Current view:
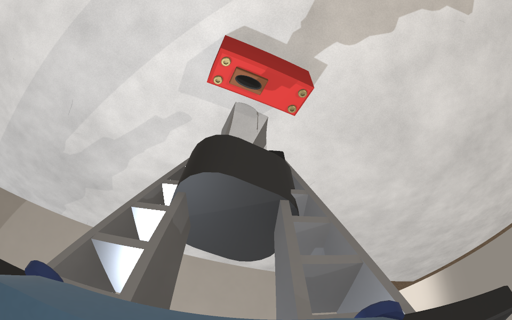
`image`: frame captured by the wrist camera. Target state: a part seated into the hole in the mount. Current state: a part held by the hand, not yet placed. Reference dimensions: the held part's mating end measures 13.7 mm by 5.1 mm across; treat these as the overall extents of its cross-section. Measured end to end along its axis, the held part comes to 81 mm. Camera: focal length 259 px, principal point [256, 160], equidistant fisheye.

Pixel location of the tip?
[246, 108]

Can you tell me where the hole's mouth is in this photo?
[248, 82]

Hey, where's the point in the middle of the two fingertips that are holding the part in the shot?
[240, 157]

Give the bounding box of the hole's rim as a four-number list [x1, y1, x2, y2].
[236, 76, 260, 88]

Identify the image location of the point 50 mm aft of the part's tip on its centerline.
[239, 161]

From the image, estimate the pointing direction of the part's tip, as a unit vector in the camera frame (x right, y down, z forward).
[0.02, -0.56, 0.83]

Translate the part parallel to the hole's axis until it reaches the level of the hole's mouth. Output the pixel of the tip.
[247, 94]

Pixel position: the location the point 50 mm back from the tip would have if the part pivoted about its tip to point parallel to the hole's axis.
[242, 182]

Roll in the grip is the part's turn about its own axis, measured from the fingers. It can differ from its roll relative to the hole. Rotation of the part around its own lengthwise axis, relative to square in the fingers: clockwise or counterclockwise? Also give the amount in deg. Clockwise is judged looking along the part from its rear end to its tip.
clockwise, 23°

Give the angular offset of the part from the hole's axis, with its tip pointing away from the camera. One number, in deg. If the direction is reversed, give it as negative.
12

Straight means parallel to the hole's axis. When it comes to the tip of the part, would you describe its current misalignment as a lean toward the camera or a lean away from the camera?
Away

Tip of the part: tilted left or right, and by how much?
Right by 2°

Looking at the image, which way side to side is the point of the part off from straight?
Right

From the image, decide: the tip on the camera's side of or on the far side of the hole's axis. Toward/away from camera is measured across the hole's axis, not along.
far side

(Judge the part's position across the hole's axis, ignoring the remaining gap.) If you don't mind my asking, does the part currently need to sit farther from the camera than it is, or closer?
closer
